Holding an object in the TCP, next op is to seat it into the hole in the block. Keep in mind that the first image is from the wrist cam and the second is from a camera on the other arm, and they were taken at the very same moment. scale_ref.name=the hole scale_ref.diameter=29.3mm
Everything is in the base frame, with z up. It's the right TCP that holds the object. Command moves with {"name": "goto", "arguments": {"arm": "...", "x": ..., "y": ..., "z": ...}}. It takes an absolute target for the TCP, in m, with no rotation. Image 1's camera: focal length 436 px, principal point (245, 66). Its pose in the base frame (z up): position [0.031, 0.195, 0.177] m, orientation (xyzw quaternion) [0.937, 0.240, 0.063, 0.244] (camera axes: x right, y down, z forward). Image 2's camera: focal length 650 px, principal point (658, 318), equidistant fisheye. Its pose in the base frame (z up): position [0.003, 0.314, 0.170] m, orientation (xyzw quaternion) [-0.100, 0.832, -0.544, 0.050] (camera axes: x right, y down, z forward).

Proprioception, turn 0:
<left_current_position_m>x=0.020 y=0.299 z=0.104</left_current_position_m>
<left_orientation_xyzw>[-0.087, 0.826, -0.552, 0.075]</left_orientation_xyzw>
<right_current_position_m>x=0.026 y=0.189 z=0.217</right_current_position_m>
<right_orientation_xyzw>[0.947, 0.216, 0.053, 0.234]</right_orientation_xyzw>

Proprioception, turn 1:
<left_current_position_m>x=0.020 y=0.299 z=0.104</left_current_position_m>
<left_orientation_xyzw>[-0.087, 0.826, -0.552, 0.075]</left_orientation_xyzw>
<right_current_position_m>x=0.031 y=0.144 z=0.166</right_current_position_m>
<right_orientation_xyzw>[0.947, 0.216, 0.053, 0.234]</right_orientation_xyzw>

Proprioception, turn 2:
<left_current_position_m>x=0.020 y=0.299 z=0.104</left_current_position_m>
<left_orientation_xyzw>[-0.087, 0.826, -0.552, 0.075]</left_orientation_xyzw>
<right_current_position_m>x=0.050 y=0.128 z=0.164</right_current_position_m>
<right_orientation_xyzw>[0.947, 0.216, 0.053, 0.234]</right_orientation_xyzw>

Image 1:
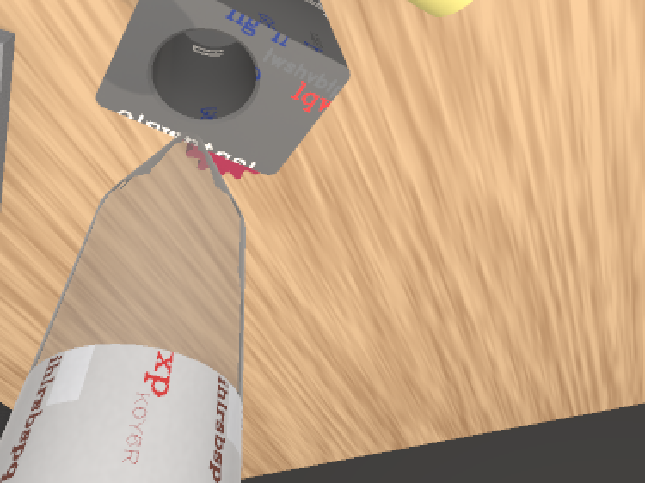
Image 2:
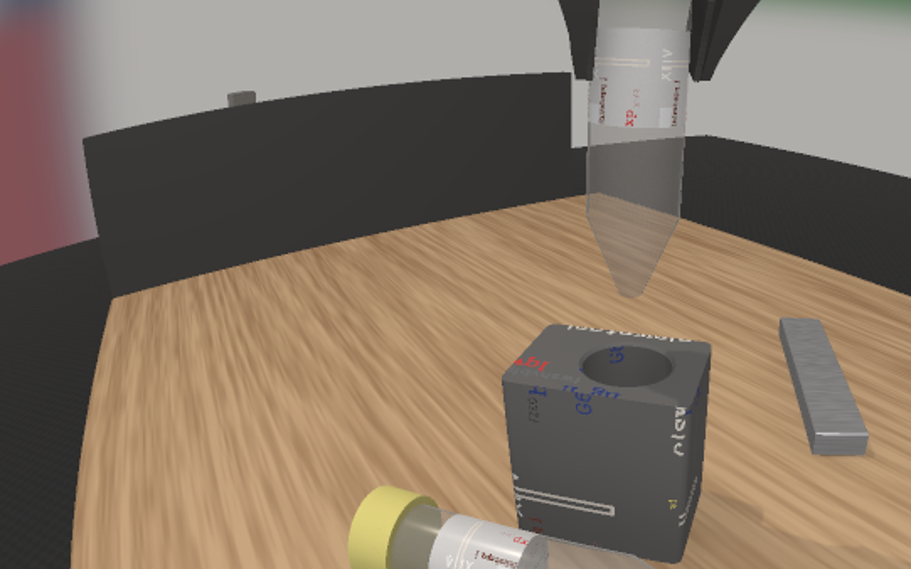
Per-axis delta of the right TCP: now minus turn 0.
x=0.024 y=-0.061 z=-0.053
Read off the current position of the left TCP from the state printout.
x=0.020 y=0.299 z=0.104
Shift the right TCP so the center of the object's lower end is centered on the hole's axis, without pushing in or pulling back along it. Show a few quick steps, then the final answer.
Now at x=0.050 y=0.128 z=0.164
Move by x=-0.001 y=0.005 z=0.000
x: 0.050 - 0.001 = 0.049
y: 0.128 + 0.005 = 0.133
z: 0.164 + 0.000 = 0.164
Answer: {"name": "goto", "arguments": {"arm": "right", "x": 0.049, "y": 0.133, "z": 0.164}}
